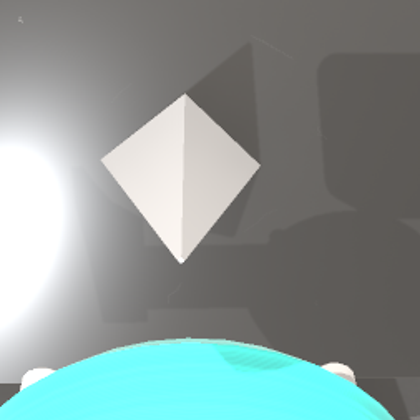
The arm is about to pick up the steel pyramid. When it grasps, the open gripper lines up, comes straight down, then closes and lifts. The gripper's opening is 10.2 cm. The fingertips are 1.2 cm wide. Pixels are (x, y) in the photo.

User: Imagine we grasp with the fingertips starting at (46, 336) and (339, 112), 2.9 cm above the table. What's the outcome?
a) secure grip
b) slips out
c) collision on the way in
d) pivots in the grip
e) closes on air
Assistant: a
